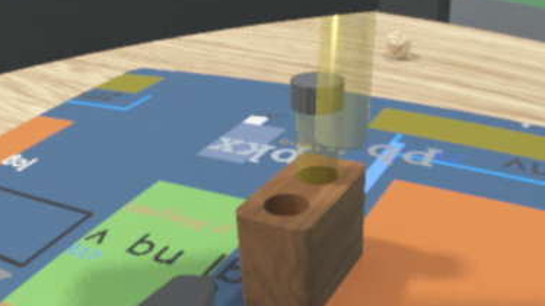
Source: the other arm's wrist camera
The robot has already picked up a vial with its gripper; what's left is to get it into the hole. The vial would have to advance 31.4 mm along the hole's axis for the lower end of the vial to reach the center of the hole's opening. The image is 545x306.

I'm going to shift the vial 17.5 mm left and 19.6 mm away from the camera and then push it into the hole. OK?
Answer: Not yet. Tilt the vial's upper end 3° left and 8° toward the camera, pivoting on its leading end. Then make that move, and slide it straight in.
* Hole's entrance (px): x=286, y=204
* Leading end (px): x=340, y=143
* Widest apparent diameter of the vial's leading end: 47 px
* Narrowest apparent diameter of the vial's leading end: 12 px
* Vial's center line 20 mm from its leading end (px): x=344, y=77
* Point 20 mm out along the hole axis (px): x=284, y=152
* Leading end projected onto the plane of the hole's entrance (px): x=339, y=234
